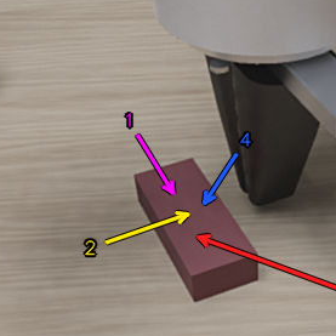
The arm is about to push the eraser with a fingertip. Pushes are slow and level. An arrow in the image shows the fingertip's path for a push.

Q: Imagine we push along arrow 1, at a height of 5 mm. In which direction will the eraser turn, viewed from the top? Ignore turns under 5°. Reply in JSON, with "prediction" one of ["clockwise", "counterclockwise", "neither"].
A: {"prediction": "neither"}

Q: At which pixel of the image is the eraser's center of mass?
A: [193, 225]

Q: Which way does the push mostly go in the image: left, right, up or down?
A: down
